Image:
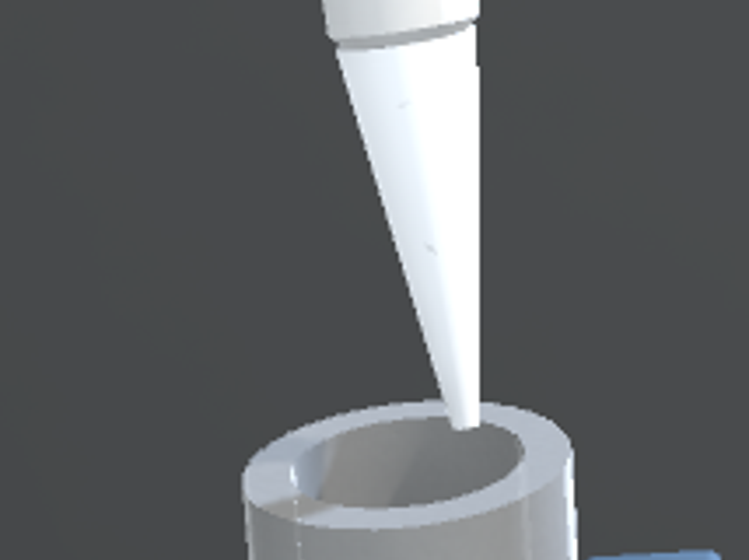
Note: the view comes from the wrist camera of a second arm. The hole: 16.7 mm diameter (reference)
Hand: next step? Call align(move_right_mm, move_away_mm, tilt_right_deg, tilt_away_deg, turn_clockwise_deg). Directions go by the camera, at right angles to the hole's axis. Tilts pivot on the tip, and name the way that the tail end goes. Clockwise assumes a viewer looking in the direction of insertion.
align(-4.3, -0.4, 5, -6, 0)
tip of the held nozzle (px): (466, 425)
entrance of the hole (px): (408, 460)
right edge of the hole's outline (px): (524, 448)
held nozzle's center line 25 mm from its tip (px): (413, 85)
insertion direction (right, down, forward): [0.04, 0.98, 0.18]
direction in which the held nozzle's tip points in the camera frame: [0.14, 0.99, 0.09]
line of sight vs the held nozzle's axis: 75°
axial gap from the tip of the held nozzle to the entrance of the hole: 2 mm
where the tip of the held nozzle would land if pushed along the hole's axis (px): (468, 452)
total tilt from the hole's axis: 8°
